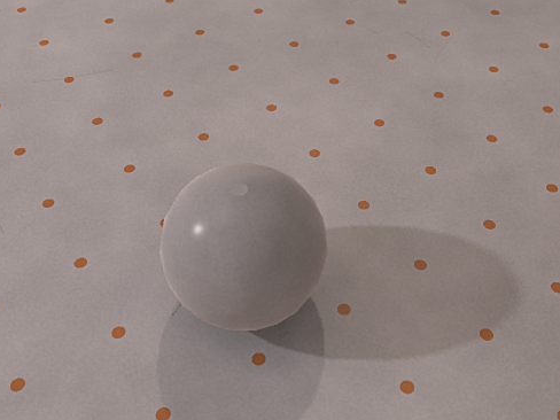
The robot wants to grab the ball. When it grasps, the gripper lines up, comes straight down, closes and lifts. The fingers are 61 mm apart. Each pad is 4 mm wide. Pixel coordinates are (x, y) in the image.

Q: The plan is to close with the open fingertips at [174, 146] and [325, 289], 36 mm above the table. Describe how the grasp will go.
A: It slips out of the fingers as they lift.
